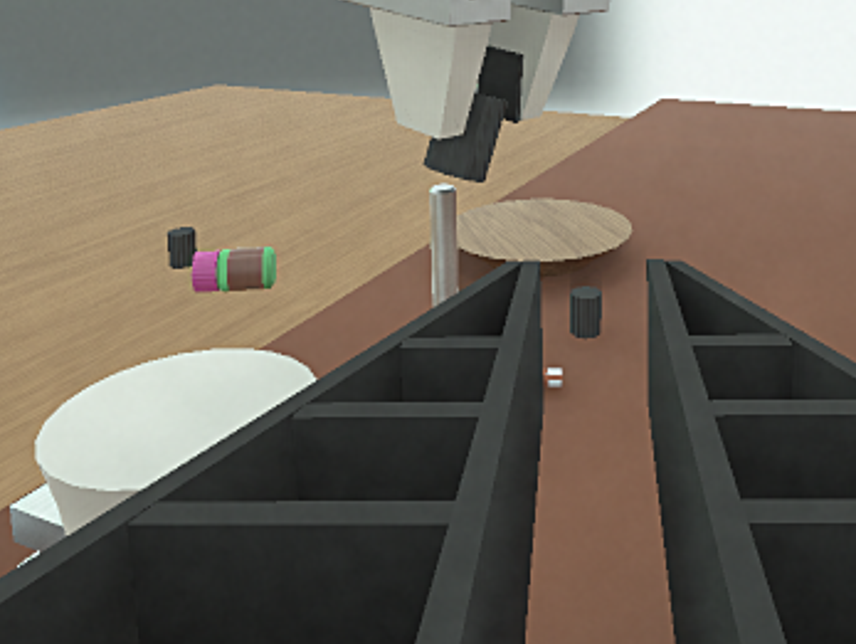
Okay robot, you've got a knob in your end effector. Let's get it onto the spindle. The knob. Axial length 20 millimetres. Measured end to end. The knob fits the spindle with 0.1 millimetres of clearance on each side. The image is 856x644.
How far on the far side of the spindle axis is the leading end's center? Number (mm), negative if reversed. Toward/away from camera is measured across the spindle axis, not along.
-3
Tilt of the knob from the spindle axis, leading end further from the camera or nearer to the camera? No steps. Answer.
nearer
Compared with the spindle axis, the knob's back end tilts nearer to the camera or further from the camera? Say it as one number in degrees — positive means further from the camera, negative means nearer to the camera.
+9
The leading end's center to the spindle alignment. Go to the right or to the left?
left
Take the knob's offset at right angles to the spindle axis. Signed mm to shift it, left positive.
3 mm
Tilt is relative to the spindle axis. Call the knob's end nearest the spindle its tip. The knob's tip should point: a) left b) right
b
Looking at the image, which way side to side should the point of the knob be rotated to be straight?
Right
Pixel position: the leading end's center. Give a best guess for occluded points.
(453,173)
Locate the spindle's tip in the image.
(442,187)
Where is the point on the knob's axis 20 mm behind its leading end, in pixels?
(477,93)
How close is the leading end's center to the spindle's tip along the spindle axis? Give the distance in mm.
4 mm
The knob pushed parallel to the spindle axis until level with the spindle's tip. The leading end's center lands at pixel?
(454,189)
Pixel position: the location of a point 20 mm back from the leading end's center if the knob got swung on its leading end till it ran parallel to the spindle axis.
(451,91)
